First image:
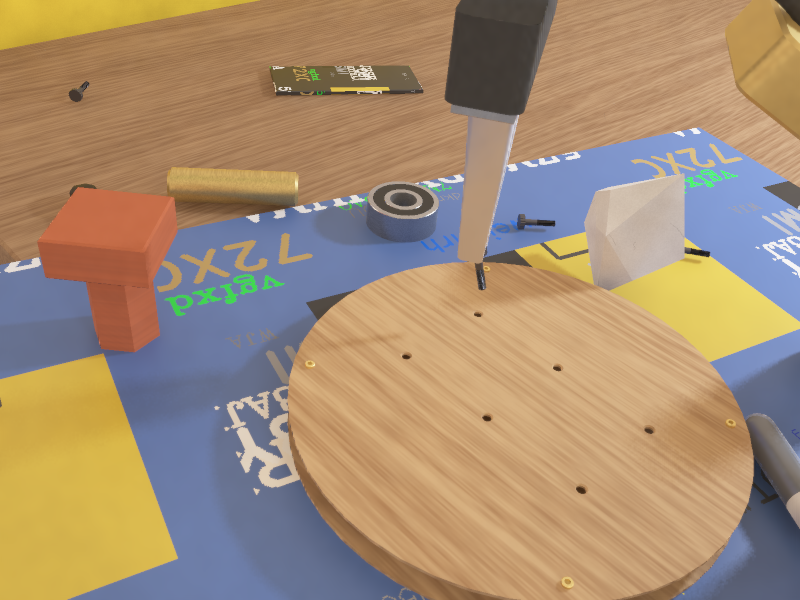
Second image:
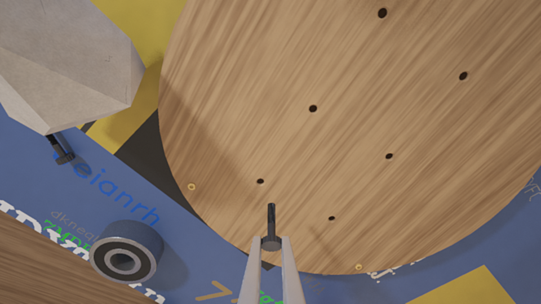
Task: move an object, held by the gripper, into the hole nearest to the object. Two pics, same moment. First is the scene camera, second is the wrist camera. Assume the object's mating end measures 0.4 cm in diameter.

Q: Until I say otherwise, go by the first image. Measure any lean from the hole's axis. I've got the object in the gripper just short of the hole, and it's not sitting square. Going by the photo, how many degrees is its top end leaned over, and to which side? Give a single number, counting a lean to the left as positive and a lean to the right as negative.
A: 16°

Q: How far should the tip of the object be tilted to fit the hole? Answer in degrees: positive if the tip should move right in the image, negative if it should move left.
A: -16°

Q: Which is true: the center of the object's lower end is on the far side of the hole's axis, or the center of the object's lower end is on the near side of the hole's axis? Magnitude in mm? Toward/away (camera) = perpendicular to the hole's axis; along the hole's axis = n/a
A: near side, 6 mm
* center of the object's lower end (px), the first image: x=482, y=288
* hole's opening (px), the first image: x=477, y=313
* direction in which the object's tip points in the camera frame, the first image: [0.18, 0.82, 0.55]
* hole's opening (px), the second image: x=260, y=182
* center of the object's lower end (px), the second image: x=271, y=204
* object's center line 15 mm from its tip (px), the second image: x=271, y=231
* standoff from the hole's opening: 21 mm
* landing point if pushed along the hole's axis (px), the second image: x=271, y=181
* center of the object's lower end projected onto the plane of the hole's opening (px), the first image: x=476, y=321
